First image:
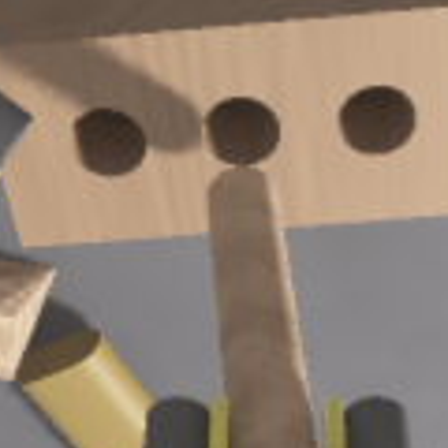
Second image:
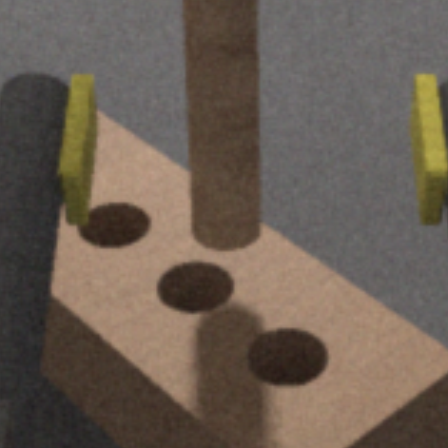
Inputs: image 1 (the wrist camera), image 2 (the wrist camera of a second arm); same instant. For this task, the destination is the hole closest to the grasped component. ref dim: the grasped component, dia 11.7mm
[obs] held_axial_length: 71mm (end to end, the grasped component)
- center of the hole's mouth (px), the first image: x=241, y=132
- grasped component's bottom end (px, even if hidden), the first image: x=241, y=192
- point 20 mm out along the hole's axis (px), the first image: x=238, y=199
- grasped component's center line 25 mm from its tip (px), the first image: x=254, y=294
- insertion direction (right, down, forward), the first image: [0.00, -0.68, 0.73]
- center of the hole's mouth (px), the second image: x=195, y=286
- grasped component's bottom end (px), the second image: x=226, y=234
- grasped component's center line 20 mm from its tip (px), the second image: x=223, y=128
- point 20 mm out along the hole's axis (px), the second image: x=190, y=191
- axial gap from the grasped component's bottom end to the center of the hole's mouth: 8 mm
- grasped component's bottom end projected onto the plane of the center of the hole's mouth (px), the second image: x=228, y=270
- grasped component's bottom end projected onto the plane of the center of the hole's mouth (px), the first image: x=242, y=166
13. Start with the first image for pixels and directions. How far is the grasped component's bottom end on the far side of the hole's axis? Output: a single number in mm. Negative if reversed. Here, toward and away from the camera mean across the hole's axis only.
7
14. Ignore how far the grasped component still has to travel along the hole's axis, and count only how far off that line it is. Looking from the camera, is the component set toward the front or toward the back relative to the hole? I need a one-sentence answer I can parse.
It is set toward the back.
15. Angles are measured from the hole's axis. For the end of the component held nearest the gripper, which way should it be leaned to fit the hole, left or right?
left
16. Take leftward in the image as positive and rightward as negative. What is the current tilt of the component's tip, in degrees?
6°
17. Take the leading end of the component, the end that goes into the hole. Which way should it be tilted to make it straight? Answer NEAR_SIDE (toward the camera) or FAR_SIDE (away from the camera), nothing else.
FAR_SIDE
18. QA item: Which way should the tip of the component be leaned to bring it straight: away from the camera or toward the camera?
The tip should be leaned 4° away from the camera.
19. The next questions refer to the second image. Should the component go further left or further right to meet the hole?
left
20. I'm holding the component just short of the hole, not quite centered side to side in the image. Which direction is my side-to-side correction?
Leftward.
